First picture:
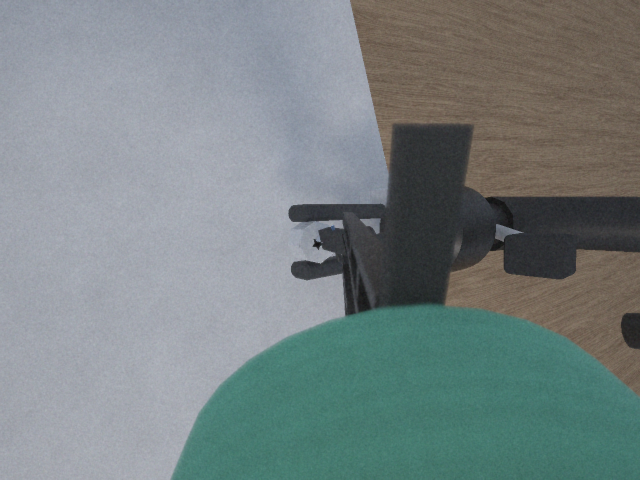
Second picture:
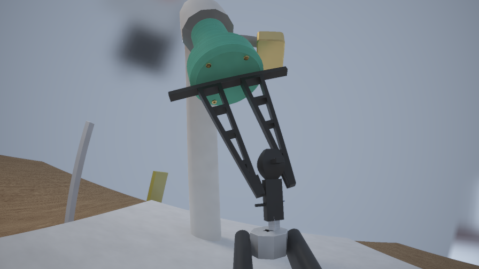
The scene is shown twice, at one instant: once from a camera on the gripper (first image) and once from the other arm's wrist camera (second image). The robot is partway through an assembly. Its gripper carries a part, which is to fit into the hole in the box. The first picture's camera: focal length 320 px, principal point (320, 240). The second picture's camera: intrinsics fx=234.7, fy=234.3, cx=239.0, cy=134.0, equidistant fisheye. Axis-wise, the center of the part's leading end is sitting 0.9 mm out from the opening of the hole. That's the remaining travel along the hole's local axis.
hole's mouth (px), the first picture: (317, 243)
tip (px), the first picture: (320, 237)
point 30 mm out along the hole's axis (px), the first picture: (346, 247)
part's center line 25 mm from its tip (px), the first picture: (341, 241)
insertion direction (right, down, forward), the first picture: [-0.50, -0.06, 0.86]
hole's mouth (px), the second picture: (268, 230)
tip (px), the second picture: (274, 229)
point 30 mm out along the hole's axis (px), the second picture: (268, 185)
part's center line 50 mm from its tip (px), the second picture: (270, 154)
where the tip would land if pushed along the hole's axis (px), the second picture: (274, 230)
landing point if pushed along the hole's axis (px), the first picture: (320, 236)
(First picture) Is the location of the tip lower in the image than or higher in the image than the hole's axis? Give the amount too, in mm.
higher, 4 mm
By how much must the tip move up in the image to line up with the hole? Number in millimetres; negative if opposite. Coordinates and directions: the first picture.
-4
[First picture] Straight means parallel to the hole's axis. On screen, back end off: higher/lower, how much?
Lower, 2.7°
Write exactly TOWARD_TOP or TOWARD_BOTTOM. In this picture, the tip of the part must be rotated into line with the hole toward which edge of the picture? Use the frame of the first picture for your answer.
TOWARD_BOTTOM
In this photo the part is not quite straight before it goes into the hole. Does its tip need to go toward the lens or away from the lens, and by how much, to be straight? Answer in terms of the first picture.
Toward the lens, 3.7°
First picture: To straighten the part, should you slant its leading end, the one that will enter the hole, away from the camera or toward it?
toward
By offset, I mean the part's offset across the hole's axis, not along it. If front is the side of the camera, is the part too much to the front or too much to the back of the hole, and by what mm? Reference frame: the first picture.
Too much to the back, 1 mm.
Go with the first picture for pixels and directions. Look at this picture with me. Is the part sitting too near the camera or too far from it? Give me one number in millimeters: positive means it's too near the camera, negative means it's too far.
-1 mm
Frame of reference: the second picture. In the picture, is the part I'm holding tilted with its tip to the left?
No
